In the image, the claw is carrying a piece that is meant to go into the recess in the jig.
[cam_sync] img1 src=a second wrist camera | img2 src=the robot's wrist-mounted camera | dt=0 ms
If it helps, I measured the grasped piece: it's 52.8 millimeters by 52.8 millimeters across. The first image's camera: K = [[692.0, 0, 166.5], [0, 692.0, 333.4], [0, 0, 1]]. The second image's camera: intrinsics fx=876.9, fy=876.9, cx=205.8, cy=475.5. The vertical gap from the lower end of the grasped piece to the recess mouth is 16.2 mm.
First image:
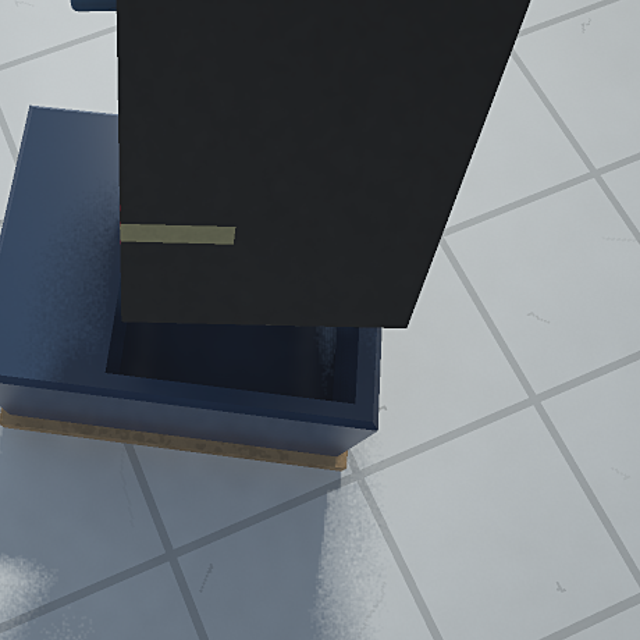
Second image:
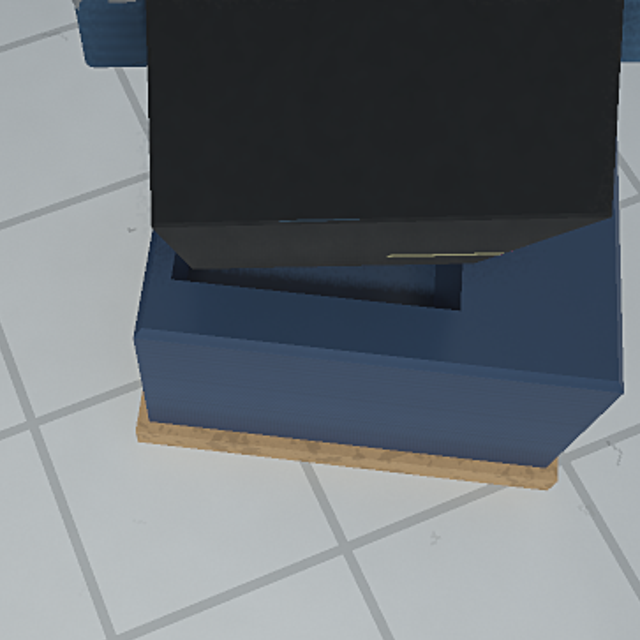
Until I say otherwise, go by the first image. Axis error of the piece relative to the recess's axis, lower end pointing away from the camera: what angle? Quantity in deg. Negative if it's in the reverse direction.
-28

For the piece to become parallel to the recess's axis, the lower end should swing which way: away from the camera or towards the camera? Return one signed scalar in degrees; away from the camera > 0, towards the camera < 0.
28

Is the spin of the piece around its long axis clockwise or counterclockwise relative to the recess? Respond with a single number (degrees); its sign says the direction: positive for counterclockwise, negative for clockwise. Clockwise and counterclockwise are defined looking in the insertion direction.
7

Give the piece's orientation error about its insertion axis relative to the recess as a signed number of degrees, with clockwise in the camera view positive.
-7°
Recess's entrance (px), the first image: [241, 273]
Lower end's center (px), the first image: [251, 241]
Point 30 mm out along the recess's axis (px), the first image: [254, 212]
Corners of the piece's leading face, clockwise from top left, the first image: [131, 172], [351, 178], [406, 330], [121, 323]
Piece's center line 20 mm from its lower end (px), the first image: [264, 156]
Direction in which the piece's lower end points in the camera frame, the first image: [-0.03, 0.72, 0.69]
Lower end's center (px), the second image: [332, 120]
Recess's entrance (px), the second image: [326, 175]
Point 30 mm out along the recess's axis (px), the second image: [347, 60]
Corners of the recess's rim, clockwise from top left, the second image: [208, 54], [470, 79], [460, 310], [170, 279]
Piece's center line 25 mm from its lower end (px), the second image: [345, 81]
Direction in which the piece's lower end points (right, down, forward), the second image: [0.06, -0.16, 0.99]
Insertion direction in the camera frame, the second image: [0.01, 0.33, 0.94]
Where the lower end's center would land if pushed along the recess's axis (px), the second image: [323, 177]
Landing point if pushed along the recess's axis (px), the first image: [244, 271]
